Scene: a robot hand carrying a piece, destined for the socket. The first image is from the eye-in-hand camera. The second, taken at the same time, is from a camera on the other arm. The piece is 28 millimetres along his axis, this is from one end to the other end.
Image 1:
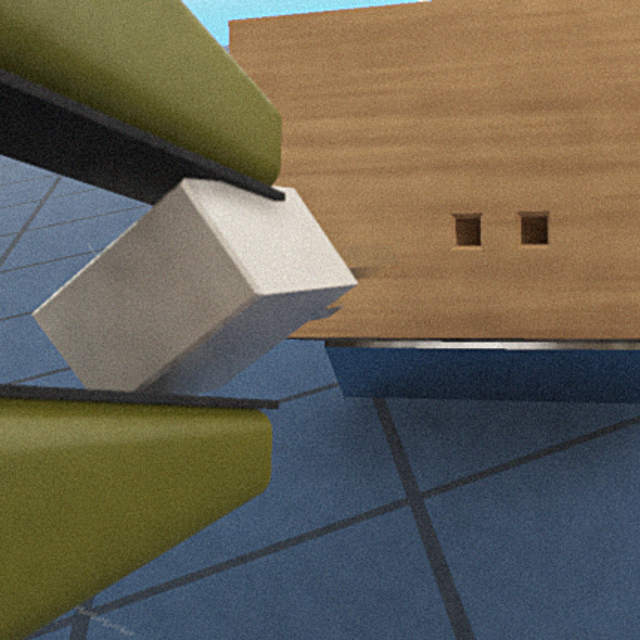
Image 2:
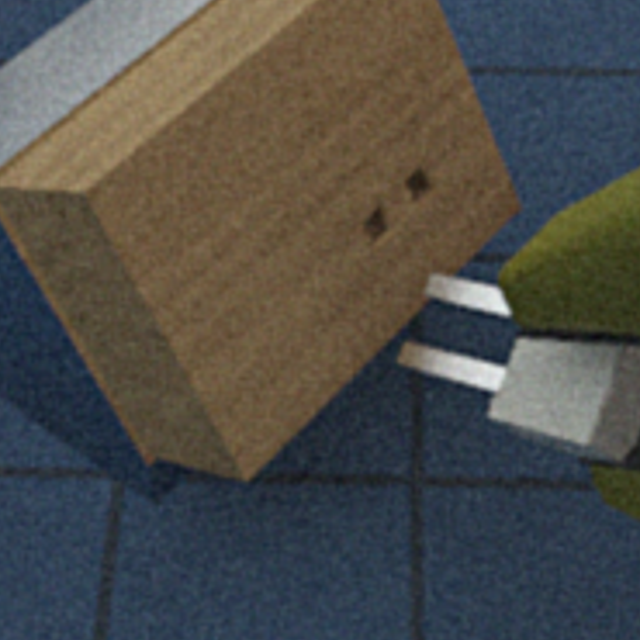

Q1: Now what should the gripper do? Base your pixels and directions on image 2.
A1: Swing the piece's tail end 5.9° up in the image and 7.7° closer to the camera, pivoting on its tip. Roll it 31.7° clockwise, as seen from its tail end. Move the piece 0.012 m up in the image and 0.005 m farther from the camera. Then guide it straight in.

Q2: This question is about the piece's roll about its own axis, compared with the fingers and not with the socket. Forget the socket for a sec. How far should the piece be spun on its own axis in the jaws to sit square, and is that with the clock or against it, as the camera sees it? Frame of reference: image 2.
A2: 32.2 degrees with the clock

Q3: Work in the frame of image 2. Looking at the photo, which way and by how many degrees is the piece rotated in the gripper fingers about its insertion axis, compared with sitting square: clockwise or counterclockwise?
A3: counterclockwise, 32.2°
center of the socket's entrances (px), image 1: (499,230)
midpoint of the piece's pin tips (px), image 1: (357,281)
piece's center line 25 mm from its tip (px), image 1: (168,301)
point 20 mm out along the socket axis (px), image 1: (404,191)
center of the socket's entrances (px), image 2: (400,206)
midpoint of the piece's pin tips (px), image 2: (420,321)
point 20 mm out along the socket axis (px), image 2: (533,215)
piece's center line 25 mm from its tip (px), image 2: (616,372)
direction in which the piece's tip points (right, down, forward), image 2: [-0.74, -0.26, 0.62]
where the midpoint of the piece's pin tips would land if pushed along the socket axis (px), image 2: (359,313)
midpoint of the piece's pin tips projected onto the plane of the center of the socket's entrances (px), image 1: (406,290)
